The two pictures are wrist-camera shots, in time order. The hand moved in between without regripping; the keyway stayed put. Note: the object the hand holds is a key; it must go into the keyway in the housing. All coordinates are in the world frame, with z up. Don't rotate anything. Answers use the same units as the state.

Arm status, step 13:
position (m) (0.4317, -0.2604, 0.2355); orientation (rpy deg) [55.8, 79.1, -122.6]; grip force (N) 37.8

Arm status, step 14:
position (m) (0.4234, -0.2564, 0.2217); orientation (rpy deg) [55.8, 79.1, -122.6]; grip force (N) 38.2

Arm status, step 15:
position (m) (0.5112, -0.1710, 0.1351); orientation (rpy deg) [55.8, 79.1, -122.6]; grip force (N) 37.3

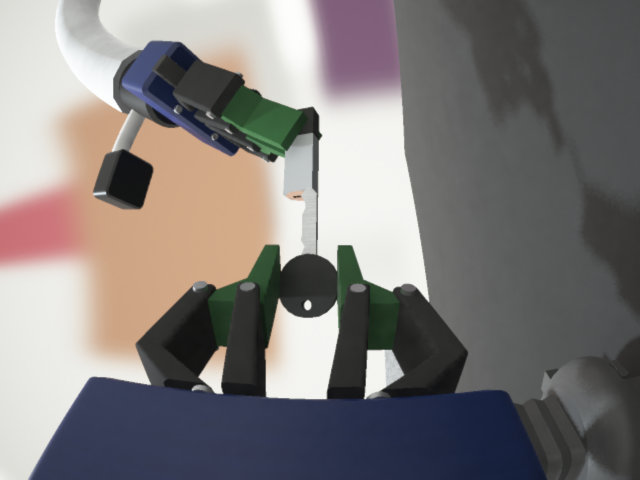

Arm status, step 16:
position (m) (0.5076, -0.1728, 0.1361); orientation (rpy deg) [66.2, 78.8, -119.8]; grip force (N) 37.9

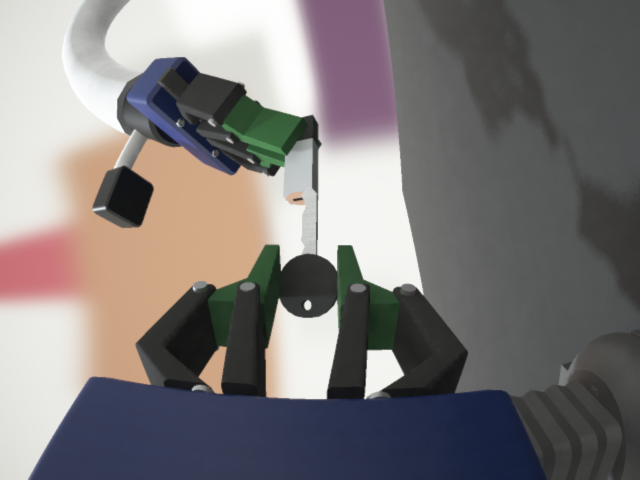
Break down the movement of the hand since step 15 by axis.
(-0.0036, -0.0018, 0.0010)
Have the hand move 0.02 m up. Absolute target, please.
(0.5076, -0.1728, 0.1561)
